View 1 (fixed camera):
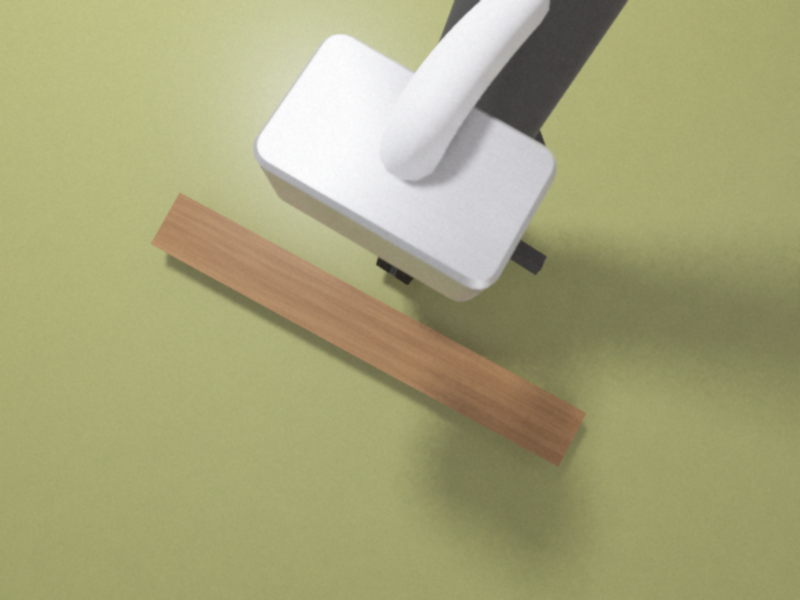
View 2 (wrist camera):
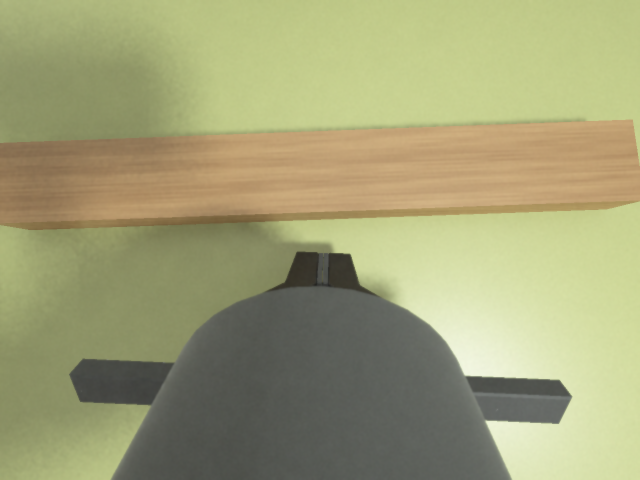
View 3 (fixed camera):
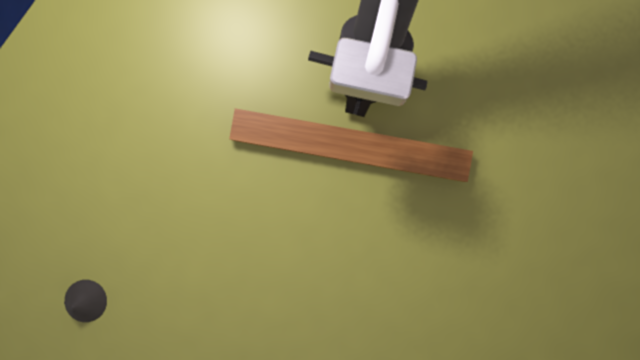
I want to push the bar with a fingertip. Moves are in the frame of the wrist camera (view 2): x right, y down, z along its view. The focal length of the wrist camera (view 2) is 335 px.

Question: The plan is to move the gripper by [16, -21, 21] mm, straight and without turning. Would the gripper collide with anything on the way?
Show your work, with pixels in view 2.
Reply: Path of the gripper's tip: [323, 267] to [355, 220]
Height above the table: 11 mm to -7 mm
After 15 mm, a finger hits the table at [331, 259].
Answer: Yes

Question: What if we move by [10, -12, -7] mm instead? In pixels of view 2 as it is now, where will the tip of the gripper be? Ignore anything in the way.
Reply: [349, 238]

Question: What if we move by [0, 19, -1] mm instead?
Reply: [323, 315]
